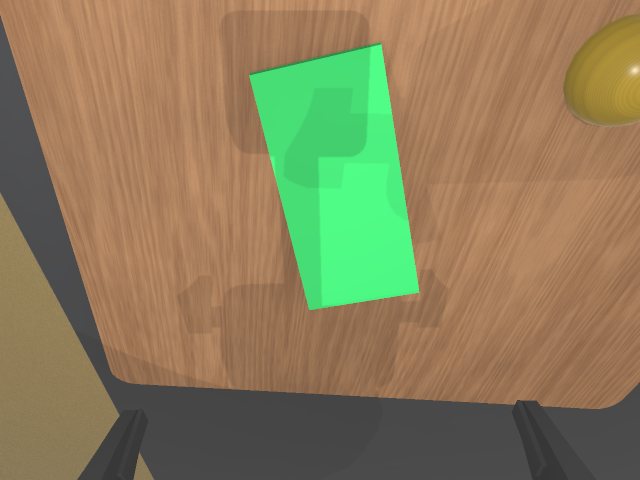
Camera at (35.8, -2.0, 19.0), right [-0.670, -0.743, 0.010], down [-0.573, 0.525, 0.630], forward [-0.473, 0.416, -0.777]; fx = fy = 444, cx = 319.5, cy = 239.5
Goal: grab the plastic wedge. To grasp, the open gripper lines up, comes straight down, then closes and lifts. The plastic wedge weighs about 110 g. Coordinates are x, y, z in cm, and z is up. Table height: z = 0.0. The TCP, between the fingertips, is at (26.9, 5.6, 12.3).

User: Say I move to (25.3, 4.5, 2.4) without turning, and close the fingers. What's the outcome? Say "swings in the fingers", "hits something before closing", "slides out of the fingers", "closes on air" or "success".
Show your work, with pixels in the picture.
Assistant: Open fingertips: (252, 220) and (477, 214)
Their height above the table: 2.4 cm
Way in: clear.
The fingers overlap it by 0.3 cm from their tips.
They meet a corner or a slope.
That's too steep for friction to hold.
Answer: slides out of the fingers

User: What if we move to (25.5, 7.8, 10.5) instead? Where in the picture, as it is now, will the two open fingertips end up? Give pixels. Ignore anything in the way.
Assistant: (157, 405) and (454, 398)
